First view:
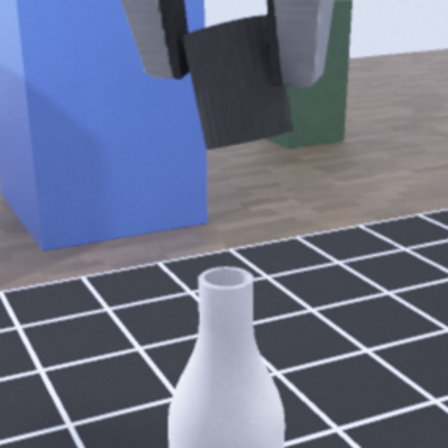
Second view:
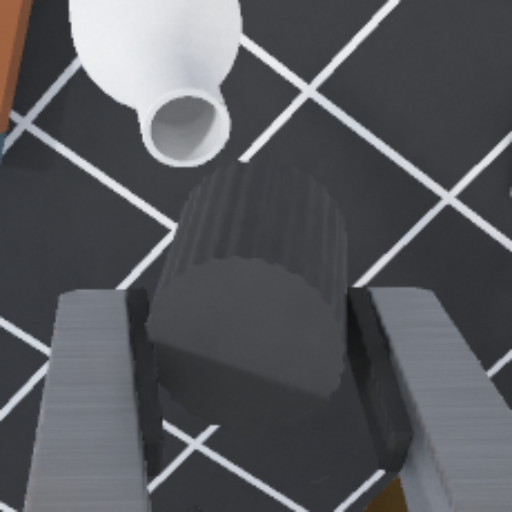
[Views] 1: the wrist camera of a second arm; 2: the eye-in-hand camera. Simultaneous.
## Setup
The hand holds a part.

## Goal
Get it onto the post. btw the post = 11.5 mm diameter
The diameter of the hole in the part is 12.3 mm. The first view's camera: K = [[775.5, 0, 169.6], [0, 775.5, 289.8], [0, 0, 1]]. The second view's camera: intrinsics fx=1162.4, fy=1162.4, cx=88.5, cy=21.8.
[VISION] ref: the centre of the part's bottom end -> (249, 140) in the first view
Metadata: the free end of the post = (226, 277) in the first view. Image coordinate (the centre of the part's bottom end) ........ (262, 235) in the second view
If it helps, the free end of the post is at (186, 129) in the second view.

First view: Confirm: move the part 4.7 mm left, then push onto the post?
Not yet. Swing the part's rear end 11.8° right and 11.5° toward the camera, pivoting on its leading end. Then make that move, and guide it straight on.
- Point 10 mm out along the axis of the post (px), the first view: (225, 233)
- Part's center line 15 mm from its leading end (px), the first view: (234, 62)
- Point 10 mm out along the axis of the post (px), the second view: (197, 166)
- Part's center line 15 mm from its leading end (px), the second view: (250, 307)
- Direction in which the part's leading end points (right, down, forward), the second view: [0.21, -0.27, 0.94]
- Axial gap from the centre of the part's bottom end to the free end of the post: 29.2 mm
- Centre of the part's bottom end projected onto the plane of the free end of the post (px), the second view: (218, 112)
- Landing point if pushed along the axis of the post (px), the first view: (248, 276)
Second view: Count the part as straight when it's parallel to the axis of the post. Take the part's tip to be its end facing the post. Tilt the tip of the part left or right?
Left
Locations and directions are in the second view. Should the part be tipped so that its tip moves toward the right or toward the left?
Its tip should move toward the left.
